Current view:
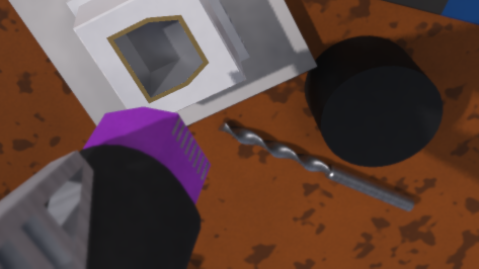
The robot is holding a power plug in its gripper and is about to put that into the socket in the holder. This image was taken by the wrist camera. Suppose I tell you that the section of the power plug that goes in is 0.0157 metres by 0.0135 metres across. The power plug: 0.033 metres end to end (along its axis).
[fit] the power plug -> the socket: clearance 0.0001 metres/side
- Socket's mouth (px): x=161, y=55
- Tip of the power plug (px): x=160, y=142
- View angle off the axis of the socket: 29.3°
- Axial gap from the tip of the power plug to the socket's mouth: 26.3 mm
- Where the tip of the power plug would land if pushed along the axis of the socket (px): x=157, y=61
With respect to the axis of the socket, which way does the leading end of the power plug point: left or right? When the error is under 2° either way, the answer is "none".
Right
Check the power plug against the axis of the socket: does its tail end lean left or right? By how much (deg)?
Left, 22.8°
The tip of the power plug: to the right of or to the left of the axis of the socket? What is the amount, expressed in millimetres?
Left, 0.8 mm
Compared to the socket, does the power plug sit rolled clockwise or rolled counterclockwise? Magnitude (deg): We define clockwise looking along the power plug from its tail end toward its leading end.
Counterclockwise, 0.6°
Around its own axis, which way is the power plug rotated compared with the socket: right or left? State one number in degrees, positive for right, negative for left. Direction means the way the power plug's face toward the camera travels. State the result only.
-0.6
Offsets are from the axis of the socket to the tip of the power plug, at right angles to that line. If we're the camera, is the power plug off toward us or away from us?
away from us
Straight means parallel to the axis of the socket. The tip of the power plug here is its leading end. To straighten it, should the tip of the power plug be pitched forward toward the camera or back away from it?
The tip should be pitched back away from the camera.
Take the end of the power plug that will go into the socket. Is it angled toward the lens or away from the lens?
Toward the lens
